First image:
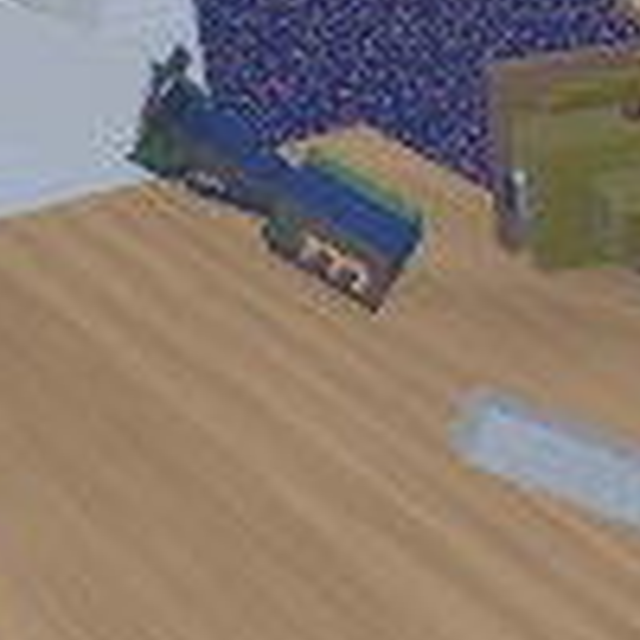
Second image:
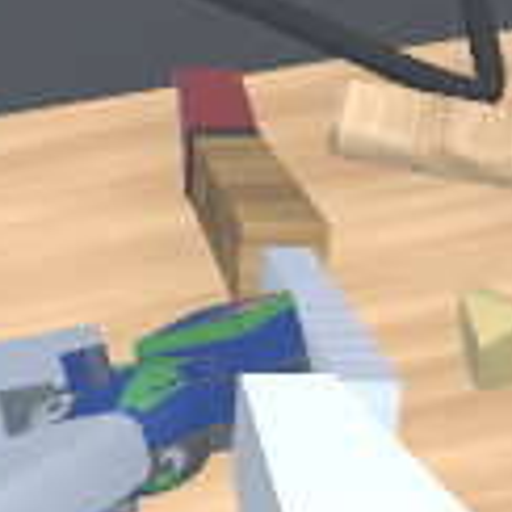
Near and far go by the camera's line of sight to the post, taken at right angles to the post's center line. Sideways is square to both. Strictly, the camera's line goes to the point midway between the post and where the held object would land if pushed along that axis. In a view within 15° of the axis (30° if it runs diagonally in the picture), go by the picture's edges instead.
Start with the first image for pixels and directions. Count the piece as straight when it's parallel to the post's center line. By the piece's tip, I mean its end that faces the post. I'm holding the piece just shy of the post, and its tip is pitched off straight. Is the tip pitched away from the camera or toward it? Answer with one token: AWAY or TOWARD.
TOWARD
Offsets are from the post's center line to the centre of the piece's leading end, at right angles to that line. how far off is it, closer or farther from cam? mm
farther, 12.1 mm
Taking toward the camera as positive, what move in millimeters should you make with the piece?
12.1 mm
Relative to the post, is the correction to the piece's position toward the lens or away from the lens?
Toward the lens
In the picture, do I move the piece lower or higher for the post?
Move it lower in the picture.
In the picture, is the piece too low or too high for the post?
It's too high in the picture.
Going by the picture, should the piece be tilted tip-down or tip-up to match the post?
tip-up
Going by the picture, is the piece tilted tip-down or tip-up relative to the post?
tip-down
